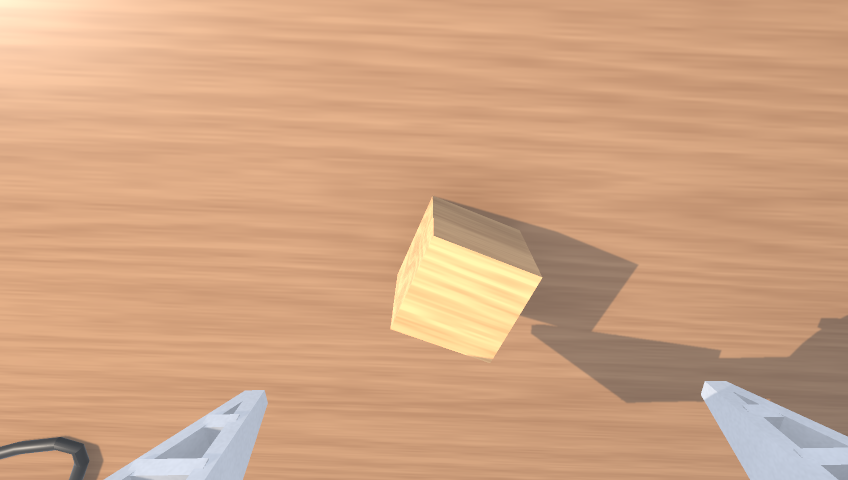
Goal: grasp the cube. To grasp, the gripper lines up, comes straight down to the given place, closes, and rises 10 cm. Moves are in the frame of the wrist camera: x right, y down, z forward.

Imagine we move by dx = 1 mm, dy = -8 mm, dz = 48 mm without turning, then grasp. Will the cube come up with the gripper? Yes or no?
No

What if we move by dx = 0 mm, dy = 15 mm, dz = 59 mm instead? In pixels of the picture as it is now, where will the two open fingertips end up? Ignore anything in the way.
[324, 380] and [597, 374]

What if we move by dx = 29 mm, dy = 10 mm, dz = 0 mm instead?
[389, 440] and [828, 432]

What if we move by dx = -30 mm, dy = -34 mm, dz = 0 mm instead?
[137, 252] and [570, 240]
